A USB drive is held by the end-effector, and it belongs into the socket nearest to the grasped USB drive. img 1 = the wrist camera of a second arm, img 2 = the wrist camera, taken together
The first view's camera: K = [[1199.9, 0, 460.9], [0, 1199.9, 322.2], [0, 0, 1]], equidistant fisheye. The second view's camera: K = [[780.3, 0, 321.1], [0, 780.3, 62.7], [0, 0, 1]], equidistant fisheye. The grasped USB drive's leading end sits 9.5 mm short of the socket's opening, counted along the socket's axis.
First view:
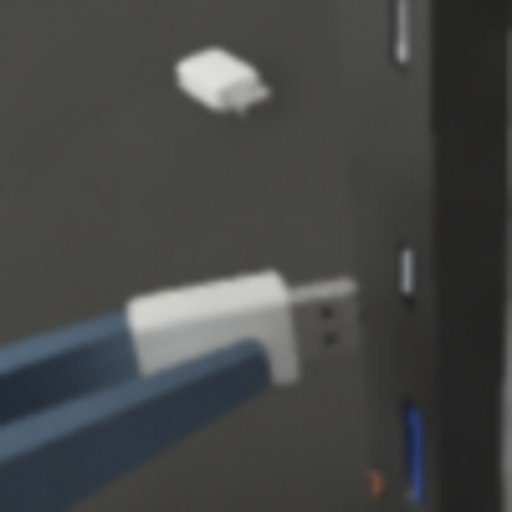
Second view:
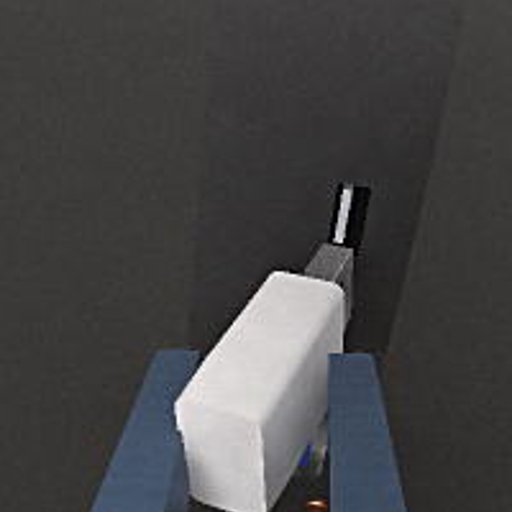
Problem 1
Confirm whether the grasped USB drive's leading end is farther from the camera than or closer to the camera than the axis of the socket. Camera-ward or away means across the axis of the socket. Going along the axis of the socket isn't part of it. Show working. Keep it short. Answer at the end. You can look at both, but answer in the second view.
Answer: The second view: tip at (337, 280), socket at (348, 220)
The first view: tip at (358, 313), socket at (406, 276)
Let g be the gap along the axis, d the offset away from the second view's camera, and s the offset to the right in the second view
s ≈ 0.3 mm
In the second view it looks 8.8 mm out along the axis: 0.53 g + 0.85 d = 8.8
In the first view it looks 9.9 mm out along the axis: 0.94 g + 0.22 d - 0.25 s = 9.9
Solving: g = 9.6 mm, d = 4.4 mm
=> farther
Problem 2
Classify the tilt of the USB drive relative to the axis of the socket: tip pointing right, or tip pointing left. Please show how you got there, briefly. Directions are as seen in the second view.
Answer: Tip at (337, 280)
30 mm back along its center line: (251, 417)
If it were straight, that would be at (304, 431)
The difference has a component of 55.2 px left
At about 8.92 px/mm, that's 55.2 / 8.92 = 6.2 mm
Its back end leans asin(6.2 / 30) = 12° that way, so its tip points right
=> right
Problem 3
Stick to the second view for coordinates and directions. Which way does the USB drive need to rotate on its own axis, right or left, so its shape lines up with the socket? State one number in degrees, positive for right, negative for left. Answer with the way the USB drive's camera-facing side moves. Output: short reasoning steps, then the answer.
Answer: Across its tip, its midline runs from (322, 277) to (352, 283)
Matched to the socket, that would run from (322, 275) to (352, 285)
So it's rolled about 8° left
=> 8
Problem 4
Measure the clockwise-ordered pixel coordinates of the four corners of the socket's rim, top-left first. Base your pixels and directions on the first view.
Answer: (398, 239), (412, 254), (414, 312), (401, 296)
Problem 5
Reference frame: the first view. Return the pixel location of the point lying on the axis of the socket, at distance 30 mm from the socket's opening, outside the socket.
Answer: (243, 329)
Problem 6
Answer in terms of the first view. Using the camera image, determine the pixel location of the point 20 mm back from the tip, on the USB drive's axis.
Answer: (243, 335)
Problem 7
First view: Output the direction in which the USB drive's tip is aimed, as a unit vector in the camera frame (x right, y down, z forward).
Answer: [0.96, -0.19, 0.22]
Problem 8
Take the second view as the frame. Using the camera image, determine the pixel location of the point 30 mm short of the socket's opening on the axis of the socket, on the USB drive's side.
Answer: (320, 349)
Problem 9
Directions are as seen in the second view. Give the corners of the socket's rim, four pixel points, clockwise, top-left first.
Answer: (338, 181), (371, 188), (358, 257), (325, 251)
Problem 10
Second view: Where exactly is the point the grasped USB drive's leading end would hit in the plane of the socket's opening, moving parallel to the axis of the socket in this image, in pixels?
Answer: (345, 244)
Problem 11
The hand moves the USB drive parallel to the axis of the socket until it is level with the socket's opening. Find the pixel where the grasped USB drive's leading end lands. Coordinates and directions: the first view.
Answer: (407, 297)
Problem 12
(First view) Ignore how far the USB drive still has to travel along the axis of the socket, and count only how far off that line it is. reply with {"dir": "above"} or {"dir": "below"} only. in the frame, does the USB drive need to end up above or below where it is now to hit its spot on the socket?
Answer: {"dir": "above"}
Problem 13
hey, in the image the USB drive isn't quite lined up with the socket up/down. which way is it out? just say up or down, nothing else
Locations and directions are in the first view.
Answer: down
